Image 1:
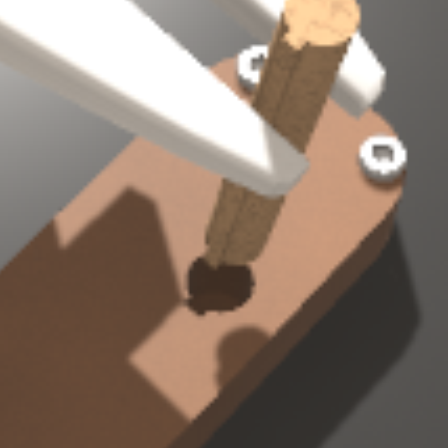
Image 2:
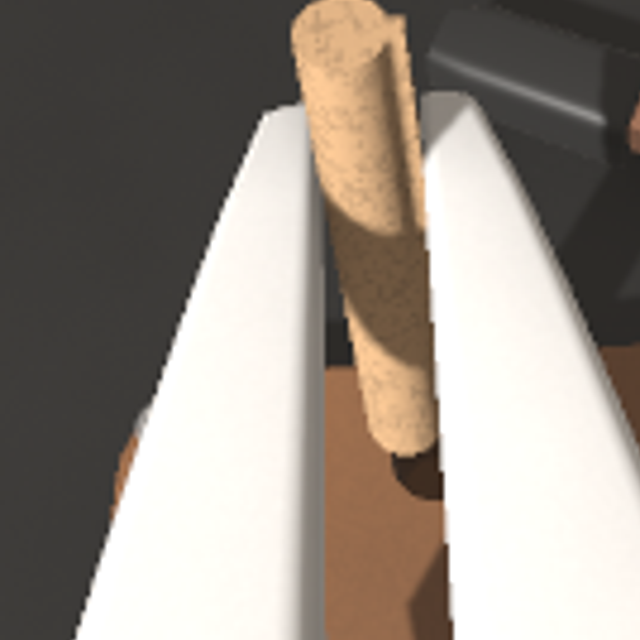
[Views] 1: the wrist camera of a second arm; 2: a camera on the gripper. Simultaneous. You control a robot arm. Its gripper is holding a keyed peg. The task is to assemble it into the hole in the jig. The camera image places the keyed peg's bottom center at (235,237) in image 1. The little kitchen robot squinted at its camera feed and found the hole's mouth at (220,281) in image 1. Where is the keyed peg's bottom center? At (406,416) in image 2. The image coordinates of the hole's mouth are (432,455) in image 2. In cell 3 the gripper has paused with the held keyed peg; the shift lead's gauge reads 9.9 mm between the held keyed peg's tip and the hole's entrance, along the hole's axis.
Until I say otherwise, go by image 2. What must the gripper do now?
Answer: Swing the keyed peg's upper end 7 deg towards the camera, pivoting on its bottom. Move the keyed peg 2 mm right. Then slide it straight in.
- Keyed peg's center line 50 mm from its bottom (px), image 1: (307,49)
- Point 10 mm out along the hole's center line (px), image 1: (225,245)
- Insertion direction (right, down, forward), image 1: [-0.02, 0.51, 0.86]
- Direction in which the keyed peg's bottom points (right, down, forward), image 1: [-0.11, 0.44, 0.89]
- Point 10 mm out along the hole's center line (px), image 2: (425,416)
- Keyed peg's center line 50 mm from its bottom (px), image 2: (351,95)
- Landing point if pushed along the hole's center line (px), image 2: (414,455)
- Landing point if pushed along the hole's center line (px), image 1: (230,272)
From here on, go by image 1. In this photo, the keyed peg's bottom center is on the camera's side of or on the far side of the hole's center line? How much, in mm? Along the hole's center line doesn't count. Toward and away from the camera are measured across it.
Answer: Far side, 1 mm
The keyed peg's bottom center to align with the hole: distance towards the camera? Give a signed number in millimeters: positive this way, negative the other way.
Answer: 1
